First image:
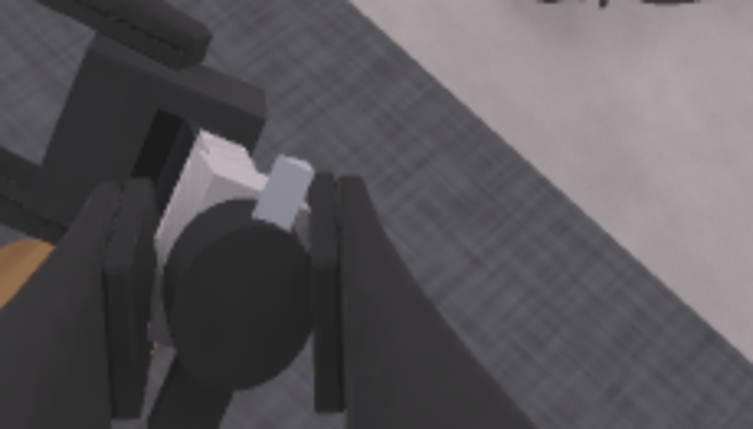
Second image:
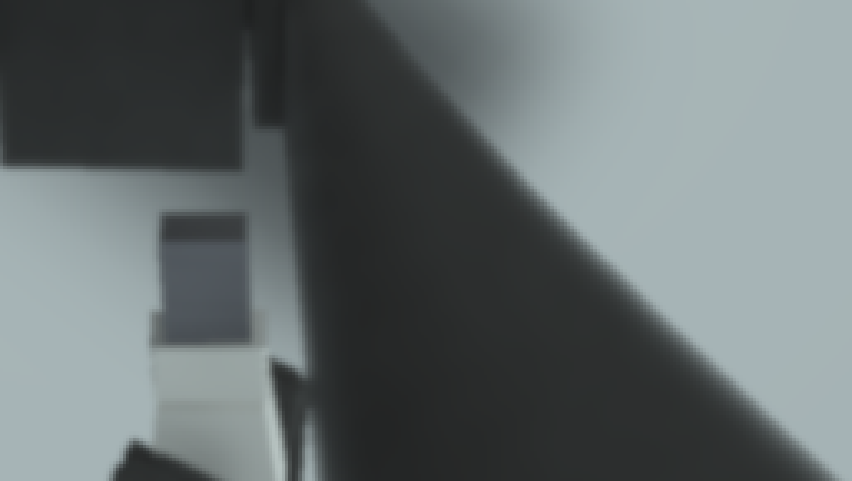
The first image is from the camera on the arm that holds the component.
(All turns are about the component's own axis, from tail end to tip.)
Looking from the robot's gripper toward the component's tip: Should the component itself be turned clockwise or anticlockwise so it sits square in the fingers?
Anticlockwise
